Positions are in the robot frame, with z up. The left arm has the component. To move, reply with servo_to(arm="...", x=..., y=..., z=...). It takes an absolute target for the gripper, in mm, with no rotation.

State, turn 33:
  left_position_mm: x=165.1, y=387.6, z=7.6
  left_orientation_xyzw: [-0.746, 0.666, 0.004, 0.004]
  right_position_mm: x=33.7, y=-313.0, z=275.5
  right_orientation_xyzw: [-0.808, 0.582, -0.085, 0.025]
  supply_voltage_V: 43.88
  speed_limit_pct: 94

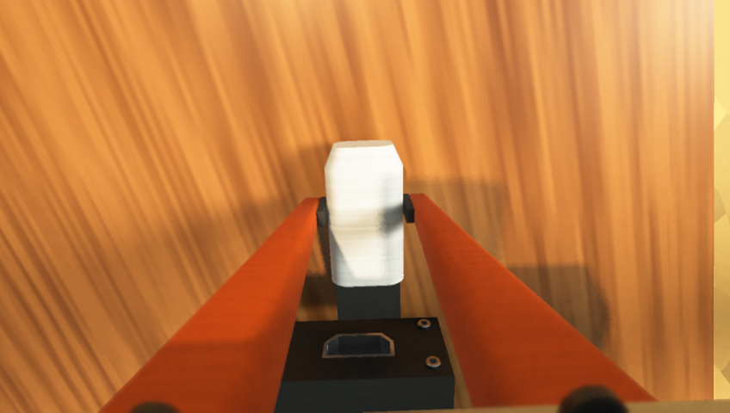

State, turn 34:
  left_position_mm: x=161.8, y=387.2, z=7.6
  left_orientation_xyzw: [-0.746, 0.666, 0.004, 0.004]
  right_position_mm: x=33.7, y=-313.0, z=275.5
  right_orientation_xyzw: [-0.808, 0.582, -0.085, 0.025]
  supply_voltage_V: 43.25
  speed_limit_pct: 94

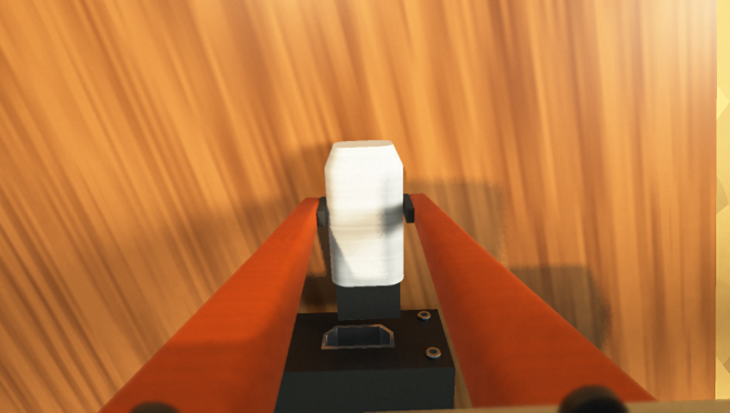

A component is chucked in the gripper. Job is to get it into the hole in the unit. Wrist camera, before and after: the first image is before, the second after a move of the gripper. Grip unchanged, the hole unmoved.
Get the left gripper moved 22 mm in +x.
servo_to(arm="left", x=183.8, y=387.2, z=7.6)
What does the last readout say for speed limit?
94%
